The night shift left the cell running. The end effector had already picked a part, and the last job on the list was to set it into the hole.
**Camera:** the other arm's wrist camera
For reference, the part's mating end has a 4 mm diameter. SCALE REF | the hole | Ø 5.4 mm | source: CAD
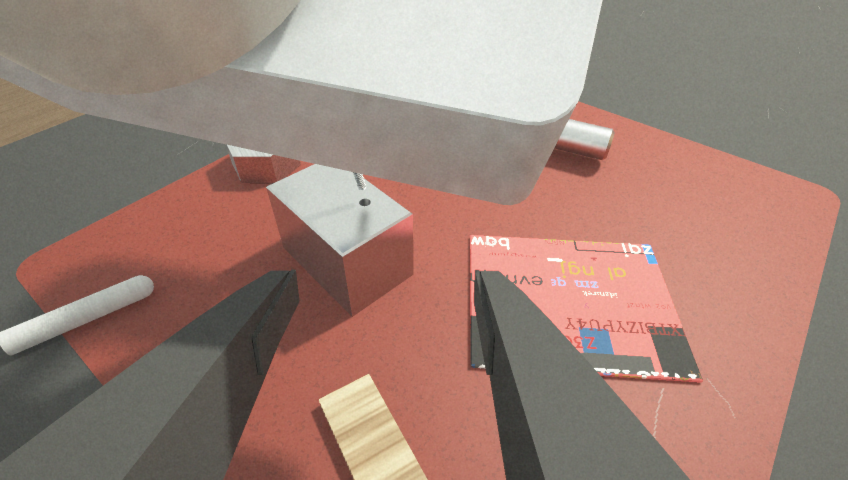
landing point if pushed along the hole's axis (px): (363, 200)

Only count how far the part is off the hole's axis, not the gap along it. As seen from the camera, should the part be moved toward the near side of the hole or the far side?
near
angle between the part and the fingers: 41 degrees
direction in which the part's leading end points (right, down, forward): [0.16, 0.74, 0.65]
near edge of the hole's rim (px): (365, 206)

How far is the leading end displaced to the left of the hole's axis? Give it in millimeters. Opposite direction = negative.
0.5
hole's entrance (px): (364, 202)
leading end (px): (362, 188)

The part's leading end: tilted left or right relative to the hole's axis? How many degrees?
10 degrees right

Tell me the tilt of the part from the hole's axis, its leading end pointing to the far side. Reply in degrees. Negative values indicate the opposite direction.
-4
